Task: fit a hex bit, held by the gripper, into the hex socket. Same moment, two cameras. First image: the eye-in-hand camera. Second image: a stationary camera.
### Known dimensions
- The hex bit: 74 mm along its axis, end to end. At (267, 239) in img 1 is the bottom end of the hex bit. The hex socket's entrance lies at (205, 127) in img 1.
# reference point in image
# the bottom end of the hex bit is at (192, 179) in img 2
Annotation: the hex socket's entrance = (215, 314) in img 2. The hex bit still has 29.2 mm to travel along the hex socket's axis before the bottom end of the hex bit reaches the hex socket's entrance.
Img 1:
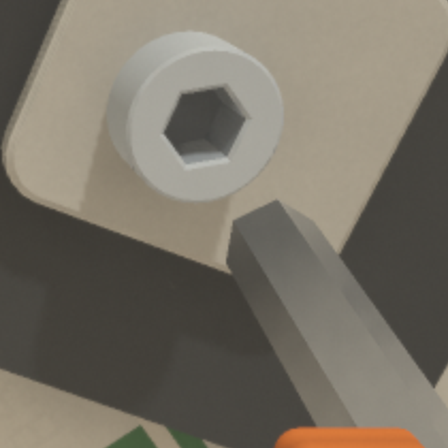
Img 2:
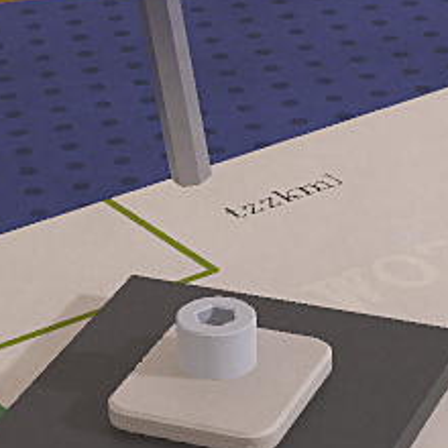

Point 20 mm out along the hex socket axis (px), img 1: (262, 172)
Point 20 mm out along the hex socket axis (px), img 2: (212, 225)
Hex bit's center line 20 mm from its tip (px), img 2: (174, 83)
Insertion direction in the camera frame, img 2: [0.05, 0.82, 0.57]
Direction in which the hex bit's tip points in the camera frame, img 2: [0.18, 0.82, 0.54]
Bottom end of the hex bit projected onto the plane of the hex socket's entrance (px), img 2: (197, 311)
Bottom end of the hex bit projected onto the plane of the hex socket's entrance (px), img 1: (185, 163)

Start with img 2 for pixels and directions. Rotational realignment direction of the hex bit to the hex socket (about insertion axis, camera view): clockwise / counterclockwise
clockwise

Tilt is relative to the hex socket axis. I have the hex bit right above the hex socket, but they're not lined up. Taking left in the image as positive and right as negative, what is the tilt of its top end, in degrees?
8°

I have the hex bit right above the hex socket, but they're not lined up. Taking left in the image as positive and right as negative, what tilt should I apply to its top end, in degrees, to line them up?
-8°

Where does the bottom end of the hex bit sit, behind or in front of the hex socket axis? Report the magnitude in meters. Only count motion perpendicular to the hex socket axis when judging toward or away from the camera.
0.002 m behind

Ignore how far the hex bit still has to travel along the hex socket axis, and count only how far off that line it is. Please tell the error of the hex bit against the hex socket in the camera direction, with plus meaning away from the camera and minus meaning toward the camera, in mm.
+2 mm

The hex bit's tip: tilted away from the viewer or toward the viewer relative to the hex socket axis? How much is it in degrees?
2 deg toward

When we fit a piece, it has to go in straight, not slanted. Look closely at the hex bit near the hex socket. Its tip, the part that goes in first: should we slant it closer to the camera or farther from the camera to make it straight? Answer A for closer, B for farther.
B

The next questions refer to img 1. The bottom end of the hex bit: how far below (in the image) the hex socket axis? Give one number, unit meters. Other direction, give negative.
0.004
